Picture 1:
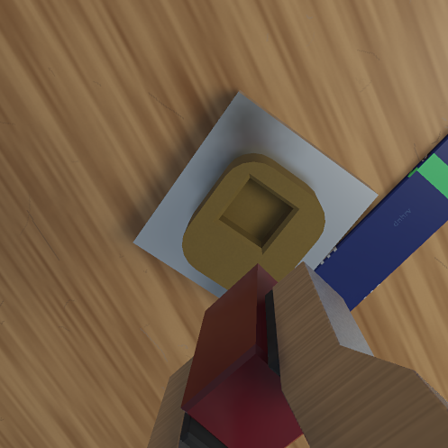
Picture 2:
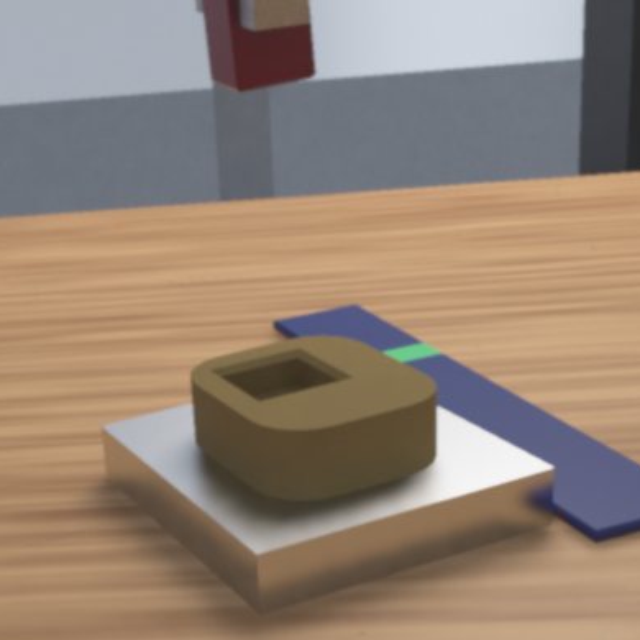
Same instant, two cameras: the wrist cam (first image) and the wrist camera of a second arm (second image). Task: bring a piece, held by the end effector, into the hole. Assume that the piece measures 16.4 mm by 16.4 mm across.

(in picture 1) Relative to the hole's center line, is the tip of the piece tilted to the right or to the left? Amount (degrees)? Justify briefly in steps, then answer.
Tip at (257, 310)
30 mm back along its center line: (255, 411)
If it were straight, that would be at (259, 419)
The difference has a component of 3.9 px to the left
At about 6.51 px/mm, that's 3.9 / 6.51 = 0.6 mm
Its back end leans asin(0.6 / 30) = 1° that way, so its tip points to the right
Final answer: right, 1°
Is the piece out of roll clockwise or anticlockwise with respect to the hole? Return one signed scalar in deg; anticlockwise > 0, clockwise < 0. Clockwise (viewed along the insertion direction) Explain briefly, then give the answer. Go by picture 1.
Across its tip, its midline runs from (233, 288) to (280, 331)
Matched to the hole, that would run from (230, 291) to (284, 328)
So it's rolled about 9° clockwise
Final answer: -9
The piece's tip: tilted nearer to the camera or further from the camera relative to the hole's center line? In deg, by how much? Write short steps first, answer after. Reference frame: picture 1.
Tip at (257, 310)
30 mm back along its center line: (255, 411)
If it were straight, that would be at (259, 419)
The difference has a component of 7.8 px nearer to the camera
At about 5.25 px/mm, that's 7.8 / 5.25 = 1.5 mm
Its back end leans asin(1.5 / 30) = 3° that way, so its tip points further from the camera
Final answer: further, 3°
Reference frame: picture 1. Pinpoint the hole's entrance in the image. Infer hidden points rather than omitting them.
(255, 215)
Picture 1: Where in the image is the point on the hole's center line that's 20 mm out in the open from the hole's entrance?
(256, 236)
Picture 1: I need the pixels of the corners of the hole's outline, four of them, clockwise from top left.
(249, 178), (293, 209), (261, 250), (218, 220)
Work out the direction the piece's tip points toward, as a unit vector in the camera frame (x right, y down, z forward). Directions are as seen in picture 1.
[0.04, -0.24, 0.97]
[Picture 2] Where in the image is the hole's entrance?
(280, 373)
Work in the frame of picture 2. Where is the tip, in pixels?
(262, 80)
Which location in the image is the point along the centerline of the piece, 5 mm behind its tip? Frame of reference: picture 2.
(260, 55)
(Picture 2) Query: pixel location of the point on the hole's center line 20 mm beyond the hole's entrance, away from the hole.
(275, 285)
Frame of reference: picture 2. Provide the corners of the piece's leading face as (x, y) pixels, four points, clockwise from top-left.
(216, 83), (284, 69), (310, 78), (239, 92)
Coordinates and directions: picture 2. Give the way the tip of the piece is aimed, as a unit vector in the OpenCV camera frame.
[0.15, 0.91, 0.38]
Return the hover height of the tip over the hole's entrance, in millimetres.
62.8 mm
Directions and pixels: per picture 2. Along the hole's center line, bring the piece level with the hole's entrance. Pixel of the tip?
(278, 373)
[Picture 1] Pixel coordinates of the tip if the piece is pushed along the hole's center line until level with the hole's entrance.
(255, 214)
